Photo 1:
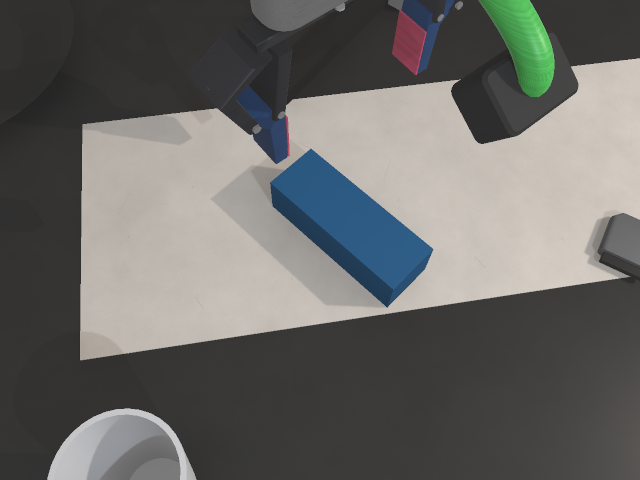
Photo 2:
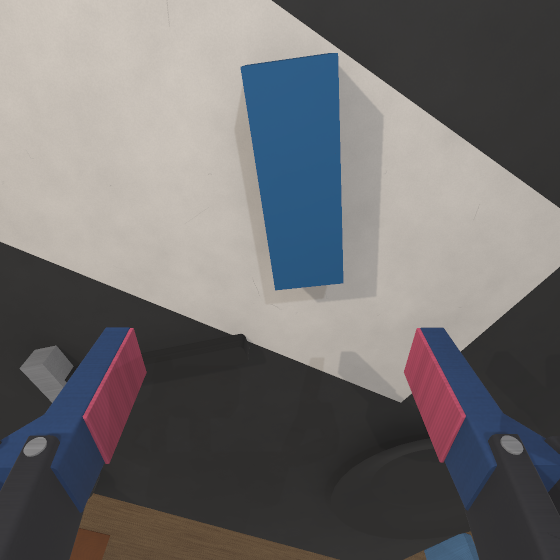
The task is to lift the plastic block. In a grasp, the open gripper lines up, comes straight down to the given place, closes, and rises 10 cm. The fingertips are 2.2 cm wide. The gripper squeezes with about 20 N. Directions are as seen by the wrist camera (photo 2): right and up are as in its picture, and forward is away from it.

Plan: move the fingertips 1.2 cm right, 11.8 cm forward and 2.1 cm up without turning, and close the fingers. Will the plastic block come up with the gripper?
No.

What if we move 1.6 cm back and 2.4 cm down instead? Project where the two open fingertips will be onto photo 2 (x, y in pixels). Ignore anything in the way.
[120, 435] and [427, 434]

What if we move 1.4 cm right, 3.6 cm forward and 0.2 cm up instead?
[201, 330] and [409, 330]

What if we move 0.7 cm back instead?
[133, 354] and [416, 354]

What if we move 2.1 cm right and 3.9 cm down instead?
[197, 458] and [466, 457]

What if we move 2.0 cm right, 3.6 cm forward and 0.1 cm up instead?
[214, 333] and [423, 333]

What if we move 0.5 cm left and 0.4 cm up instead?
[127, 341] and [396, 341]

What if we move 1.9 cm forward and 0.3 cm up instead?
[158, 335] and [392, 335]

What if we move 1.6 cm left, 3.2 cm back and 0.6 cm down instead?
[34, 396] and [395, 395]
